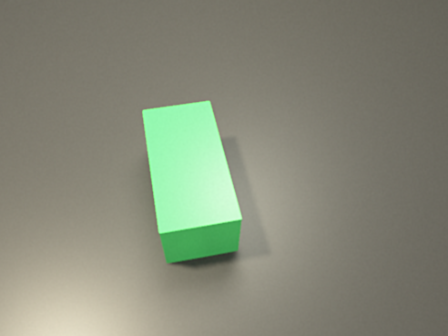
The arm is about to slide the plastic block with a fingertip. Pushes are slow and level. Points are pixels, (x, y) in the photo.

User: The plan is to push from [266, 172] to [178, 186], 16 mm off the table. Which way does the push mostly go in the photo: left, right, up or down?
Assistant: left

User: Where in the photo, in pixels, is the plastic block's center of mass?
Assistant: [189, 178]

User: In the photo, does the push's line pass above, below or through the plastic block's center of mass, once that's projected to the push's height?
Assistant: Through it

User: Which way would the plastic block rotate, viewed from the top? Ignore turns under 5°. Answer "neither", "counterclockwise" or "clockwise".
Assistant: neither
